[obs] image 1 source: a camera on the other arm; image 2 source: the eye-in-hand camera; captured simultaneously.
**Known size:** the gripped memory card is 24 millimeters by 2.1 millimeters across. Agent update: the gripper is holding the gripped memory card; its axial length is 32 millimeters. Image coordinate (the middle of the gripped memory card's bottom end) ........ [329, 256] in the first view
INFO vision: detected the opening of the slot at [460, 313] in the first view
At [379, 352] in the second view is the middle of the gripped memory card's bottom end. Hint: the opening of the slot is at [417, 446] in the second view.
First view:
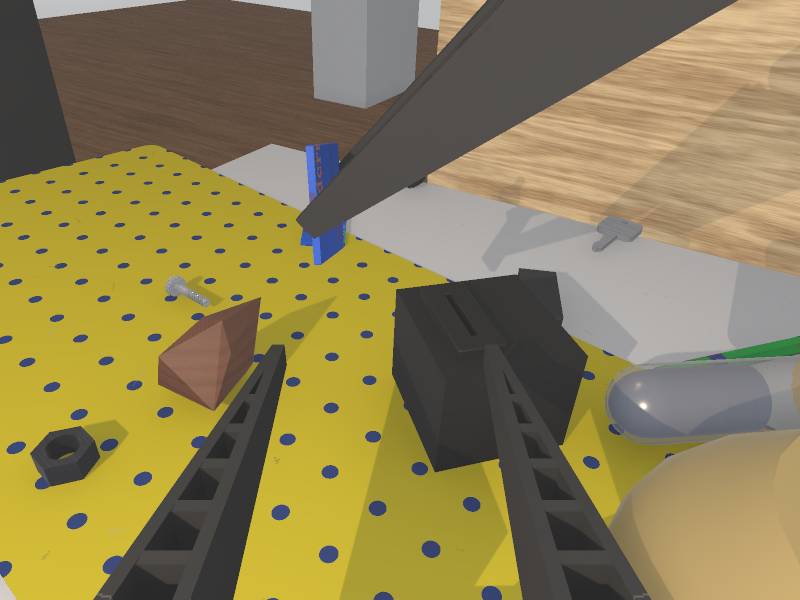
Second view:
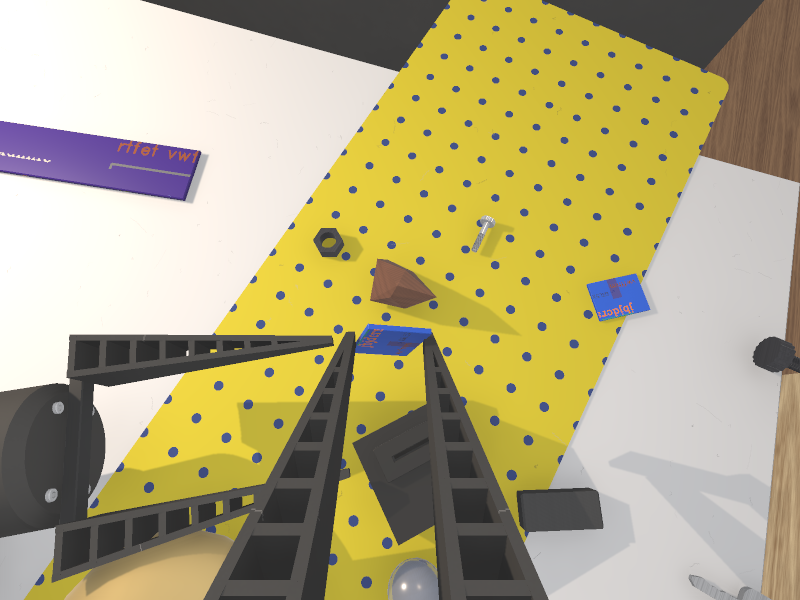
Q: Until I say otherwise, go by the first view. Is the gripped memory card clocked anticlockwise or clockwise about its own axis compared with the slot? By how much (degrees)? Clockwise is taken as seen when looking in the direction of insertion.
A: Clockwise, 27°
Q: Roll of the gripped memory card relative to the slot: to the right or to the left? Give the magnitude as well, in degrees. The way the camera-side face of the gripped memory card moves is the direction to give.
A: Left, 27°
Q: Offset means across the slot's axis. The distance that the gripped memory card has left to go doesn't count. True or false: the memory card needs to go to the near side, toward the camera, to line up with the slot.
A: False
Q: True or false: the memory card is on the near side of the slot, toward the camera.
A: True
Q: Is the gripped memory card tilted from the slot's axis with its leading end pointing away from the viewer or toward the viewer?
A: Toward
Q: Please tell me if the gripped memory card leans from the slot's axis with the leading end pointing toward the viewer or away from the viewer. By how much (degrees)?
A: Toward, 17°
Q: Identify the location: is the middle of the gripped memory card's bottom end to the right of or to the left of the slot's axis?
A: Left
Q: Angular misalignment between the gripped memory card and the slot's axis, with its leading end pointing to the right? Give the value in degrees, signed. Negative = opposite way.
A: 5
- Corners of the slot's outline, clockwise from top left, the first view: [444, 294], [451, 293], [478, 334], [471, 335]
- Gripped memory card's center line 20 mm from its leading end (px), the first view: [325, 187]
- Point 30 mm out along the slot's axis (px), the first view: [470, 233]
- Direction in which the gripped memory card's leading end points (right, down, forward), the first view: [0.03, 0.96, 0.28]
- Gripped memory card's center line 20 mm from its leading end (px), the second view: [391, 338]
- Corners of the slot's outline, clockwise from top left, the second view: [392, 456], [438, 431], [441, 436], [394, 461]
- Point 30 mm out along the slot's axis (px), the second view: [420, 451]
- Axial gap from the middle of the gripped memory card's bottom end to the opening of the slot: 25.4 mm
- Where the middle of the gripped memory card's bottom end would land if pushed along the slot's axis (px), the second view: [381, 360]
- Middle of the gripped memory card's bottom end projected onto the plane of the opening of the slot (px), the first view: [331, 325]
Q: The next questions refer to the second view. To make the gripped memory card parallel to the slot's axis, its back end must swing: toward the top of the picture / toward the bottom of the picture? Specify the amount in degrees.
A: Down, 7°
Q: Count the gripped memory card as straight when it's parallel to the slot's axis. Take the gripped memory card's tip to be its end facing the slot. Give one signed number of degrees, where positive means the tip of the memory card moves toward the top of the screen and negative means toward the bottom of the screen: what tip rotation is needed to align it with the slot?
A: 7
